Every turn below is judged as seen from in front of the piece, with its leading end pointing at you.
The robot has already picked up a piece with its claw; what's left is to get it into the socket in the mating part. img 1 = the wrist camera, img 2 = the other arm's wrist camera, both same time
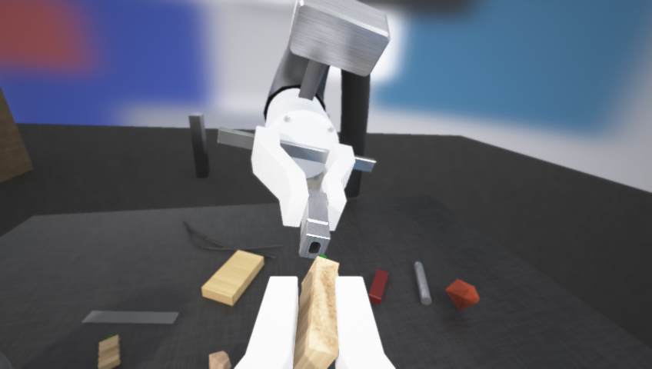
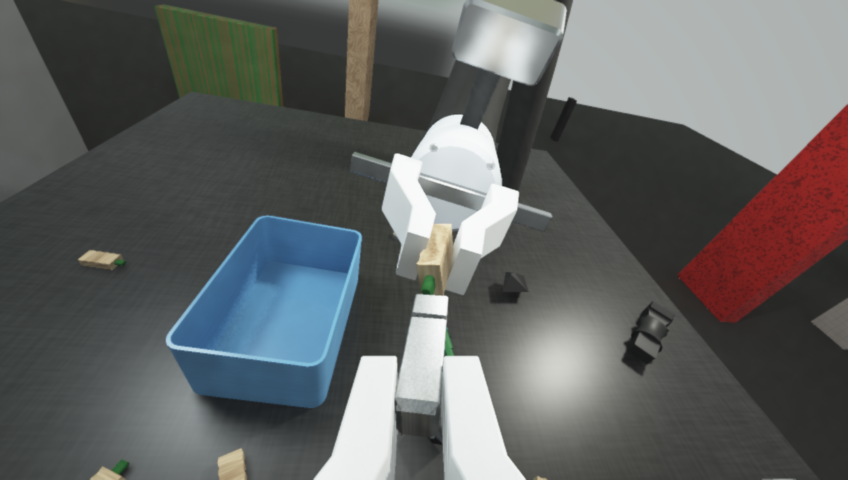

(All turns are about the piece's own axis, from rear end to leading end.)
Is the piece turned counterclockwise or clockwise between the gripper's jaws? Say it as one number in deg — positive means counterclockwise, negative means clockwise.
22
